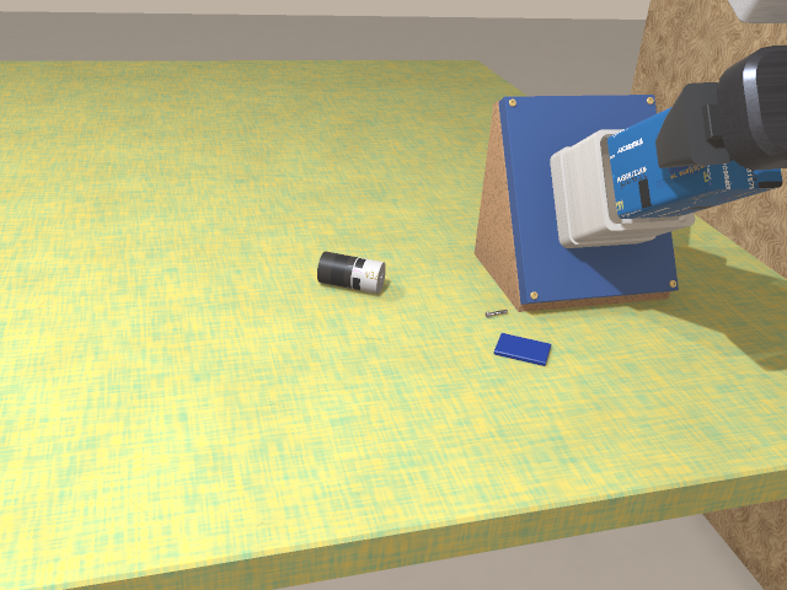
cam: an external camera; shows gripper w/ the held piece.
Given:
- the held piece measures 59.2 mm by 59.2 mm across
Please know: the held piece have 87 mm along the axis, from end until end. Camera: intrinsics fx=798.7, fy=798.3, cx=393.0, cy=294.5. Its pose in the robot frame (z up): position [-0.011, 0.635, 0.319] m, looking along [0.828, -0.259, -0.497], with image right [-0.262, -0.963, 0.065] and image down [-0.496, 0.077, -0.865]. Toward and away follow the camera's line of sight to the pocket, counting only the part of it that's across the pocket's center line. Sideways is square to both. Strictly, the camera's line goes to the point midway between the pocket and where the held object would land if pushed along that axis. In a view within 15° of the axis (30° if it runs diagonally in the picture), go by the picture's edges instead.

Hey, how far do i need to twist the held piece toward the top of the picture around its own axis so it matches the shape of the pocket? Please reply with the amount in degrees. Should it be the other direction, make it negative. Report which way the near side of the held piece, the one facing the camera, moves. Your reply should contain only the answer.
1
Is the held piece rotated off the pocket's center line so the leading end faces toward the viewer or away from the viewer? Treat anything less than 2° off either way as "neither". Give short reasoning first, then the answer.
Leading end at (646, 176)
20 mm back along its center line: (665, 169)
If it were straight, that would be at (662, 169)
The difference has a component of 3.2 px away from the viewer
At about 1.26 px/mm, that's 3.2 / 1.26 = 2.5 mm
Its back end leans asin(2.5 / 20) = 7° that way, so its leading end points toward the viewer
=> Toward
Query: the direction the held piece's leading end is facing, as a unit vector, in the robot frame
[0.80, 0.13, -0.58]
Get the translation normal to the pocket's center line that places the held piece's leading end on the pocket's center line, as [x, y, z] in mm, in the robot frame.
[-0.2, -2.3, -0.3]
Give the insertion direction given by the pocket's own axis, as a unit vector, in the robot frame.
[0.82, 0.00, -0.58]
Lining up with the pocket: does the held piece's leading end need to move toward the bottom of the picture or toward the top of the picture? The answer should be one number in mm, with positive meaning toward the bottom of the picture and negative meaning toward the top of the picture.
1.0
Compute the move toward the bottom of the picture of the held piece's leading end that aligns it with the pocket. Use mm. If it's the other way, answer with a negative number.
1.0
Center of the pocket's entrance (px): (645, 178)
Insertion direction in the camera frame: [-0.25, 0.09, 0.96]
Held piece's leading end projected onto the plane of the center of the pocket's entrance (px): (642, 178)
